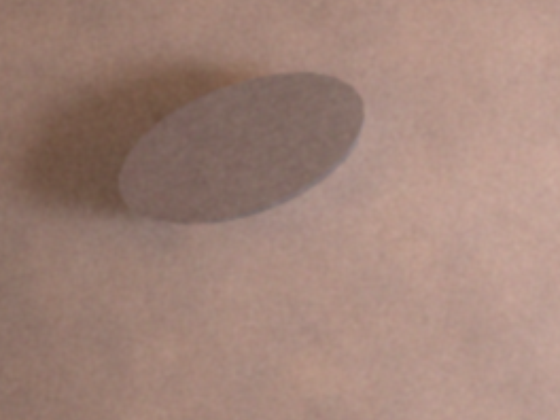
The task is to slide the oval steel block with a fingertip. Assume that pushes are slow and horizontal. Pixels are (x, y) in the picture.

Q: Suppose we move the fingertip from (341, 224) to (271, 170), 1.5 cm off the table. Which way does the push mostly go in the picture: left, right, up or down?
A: left

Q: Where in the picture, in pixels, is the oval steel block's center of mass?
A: (246, 150)

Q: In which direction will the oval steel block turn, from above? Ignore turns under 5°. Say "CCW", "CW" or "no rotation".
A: no rotation
